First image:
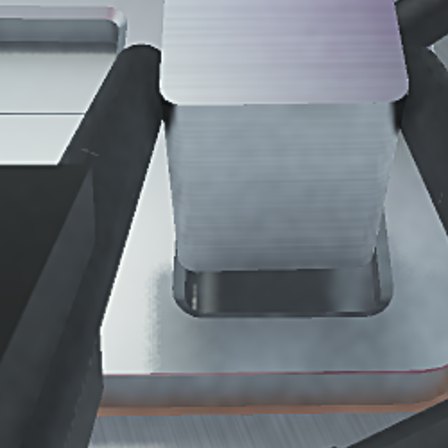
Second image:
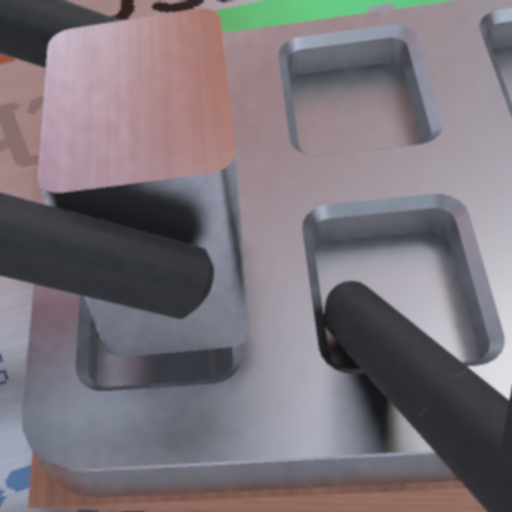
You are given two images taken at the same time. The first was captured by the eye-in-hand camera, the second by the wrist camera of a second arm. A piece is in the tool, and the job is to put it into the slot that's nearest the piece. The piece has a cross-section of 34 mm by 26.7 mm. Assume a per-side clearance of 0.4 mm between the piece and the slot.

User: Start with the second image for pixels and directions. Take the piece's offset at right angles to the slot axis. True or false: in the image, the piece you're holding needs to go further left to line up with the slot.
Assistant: True

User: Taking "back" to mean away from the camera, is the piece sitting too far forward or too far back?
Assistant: too far back

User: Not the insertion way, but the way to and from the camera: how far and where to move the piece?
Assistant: 0.9 mm closer to the camera

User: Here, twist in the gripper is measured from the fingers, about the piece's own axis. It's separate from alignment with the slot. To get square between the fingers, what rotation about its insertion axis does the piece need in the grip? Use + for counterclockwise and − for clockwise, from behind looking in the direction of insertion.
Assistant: -2°

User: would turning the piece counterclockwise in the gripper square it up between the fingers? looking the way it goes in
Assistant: no
